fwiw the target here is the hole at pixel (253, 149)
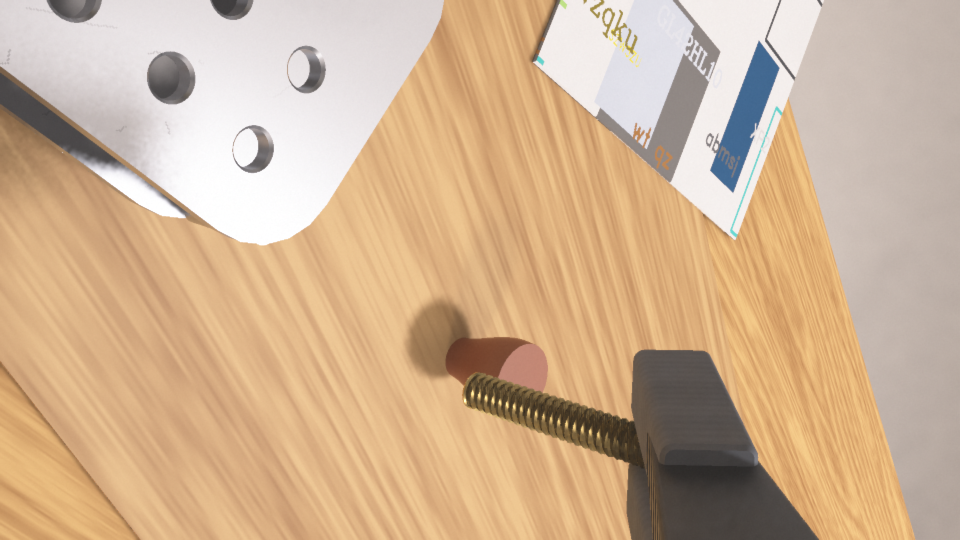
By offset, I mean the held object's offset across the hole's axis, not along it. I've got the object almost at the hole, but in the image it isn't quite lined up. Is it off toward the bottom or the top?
bottom

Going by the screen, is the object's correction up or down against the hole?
The correction is up on the screen.

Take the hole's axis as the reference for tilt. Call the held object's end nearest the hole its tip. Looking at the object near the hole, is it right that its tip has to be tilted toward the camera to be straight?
No

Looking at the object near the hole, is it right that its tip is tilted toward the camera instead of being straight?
Yes

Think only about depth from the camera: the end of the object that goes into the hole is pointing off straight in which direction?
Toward the camera

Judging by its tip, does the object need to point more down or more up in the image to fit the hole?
up

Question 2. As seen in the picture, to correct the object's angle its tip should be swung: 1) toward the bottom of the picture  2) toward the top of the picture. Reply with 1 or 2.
2

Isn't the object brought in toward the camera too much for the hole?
No

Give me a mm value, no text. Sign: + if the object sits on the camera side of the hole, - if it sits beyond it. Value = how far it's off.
-24.3

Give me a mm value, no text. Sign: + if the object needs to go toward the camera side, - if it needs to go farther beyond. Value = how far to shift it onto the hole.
24.3
